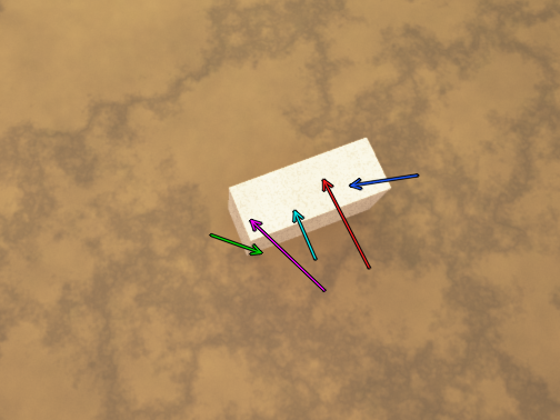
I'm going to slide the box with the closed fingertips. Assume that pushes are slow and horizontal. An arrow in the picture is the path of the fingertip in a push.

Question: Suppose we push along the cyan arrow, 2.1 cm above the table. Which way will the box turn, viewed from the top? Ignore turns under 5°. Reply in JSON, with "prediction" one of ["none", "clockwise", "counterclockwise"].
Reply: {"prediction": "clockwise"}
